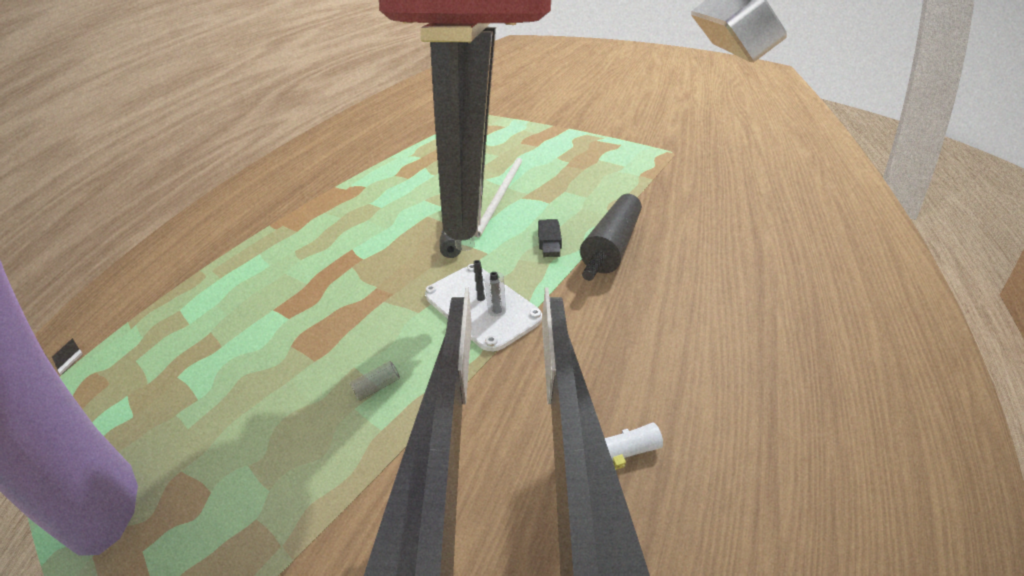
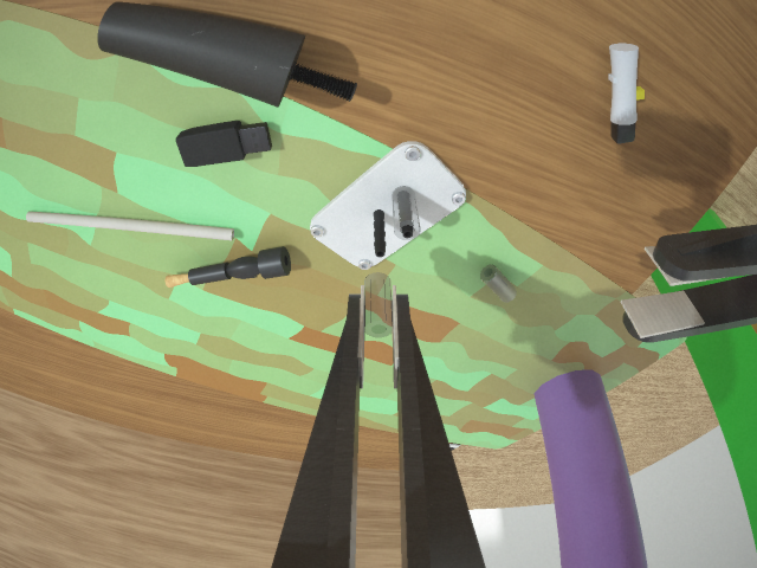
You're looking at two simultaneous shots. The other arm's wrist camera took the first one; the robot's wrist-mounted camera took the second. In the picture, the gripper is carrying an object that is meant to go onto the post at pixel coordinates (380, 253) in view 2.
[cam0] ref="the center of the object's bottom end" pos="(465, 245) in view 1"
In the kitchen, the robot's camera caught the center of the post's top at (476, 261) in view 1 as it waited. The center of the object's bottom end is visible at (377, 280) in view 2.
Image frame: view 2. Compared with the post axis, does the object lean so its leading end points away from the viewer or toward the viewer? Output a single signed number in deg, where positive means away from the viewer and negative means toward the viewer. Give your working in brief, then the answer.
Leading end at (377, 280)
20 mm back along its center line: (378, 318)
If it were straight, that would be at (378, 318)
The difference has a component of 0.0 px toward the viewer
At about 1.57 px/mm, that's 0.0 / 1.57 = 0.0 mm
Its back end leans asin(0.0 / 20) = 0° that way
Final answer: 0

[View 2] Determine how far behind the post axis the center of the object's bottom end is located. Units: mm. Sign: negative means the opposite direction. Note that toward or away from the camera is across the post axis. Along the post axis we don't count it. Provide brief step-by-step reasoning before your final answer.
View 2: leading end at (377, 280), post at (380, 253)
View 1: leading end at (465, 245), post at (476, 261)
Let g be the gap along the axis, d the offset away from view 2's camera, and s the offset to the right in view 2
s ≈ -1.5 mm
In view 2 it looks 11.3 mm out along the axis: 0.69 g + 0.73 d = 11.3
In view 1 it looks -5.5 mm across the axis (right is positive): -0.99 d - 0.16 s = -5.5
Solving: g = 10.2 mm, d = 5.8 mm
Final answer: 5.8

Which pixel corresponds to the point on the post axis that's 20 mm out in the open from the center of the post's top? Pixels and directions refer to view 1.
(473, 232)

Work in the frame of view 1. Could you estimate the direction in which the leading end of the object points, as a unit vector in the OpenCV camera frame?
[0.05, 0.78, 0.63]

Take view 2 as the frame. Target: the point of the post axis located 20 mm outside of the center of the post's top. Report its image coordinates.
(381, 288)

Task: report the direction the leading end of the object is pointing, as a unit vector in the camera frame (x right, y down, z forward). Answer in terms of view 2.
[-0.02, -0.74, 0.67]

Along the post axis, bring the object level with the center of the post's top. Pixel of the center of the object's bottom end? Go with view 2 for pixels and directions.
(377, 263)

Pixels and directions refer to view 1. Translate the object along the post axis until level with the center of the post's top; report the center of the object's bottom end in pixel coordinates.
(467, 260)
